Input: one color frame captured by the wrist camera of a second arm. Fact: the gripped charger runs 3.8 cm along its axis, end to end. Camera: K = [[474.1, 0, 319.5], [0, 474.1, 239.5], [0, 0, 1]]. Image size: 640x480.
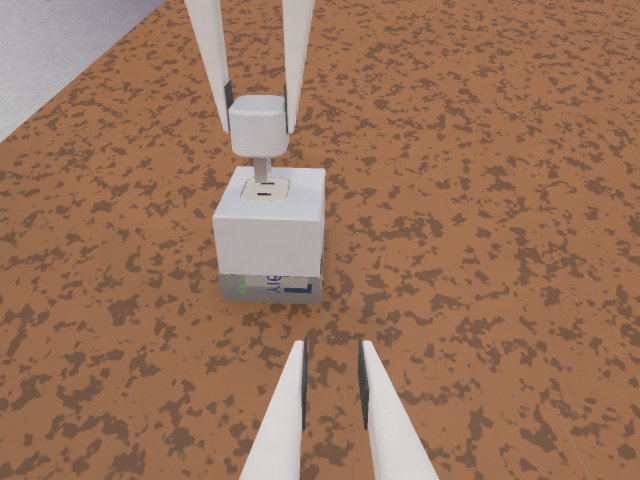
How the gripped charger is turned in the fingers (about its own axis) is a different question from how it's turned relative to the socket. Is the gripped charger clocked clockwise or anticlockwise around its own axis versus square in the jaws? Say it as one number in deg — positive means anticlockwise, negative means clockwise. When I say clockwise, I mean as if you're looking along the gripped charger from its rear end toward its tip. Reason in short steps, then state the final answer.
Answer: Across its tip, its midline runs from (257, 177) to (269, 177)
Square in the fingers, that would run from (257, 177) to (269, 177)
So it's rolled about 0°
Final answer: 0
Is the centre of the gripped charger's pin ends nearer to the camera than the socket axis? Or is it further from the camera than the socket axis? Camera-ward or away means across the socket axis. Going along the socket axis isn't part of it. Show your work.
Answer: Tip at (263, 177), socket at (265, 188)
Gap along the axis ≈ 8.1 mm
Pushed straight in, it lands at (264, 191)
Its miss has a component of 2.7 px nearer to the camera
Scale that way ≈ 0.85 px/mm
Offset = 2.7 / 0.85 = 3.2 mm
Final answer: nearer
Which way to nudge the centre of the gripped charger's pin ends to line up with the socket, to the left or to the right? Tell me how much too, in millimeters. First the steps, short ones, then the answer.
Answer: Tip at (263, 177), socket at (265, 188)
Gap along the axis ≈ 8.1 mm
Pushed straight in, it lands at (264, 191)
Its miss has a component of 1.7 px to the left
Scale that way ≈ 1.91 px/mm
Offset = 1.7 / 1.91 = 0.9 mm
Final answer: 0.9 mm right
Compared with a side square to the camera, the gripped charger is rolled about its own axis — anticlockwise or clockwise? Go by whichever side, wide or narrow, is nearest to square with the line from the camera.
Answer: clockwise
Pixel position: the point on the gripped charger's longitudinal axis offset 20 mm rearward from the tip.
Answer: (261, 140)
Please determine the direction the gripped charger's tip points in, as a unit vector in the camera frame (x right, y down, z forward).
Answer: [-0.01, 0.84, 0.54]
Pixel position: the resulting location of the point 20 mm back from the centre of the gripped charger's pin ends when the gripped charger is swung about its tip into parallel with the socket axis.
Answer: (261, 140)
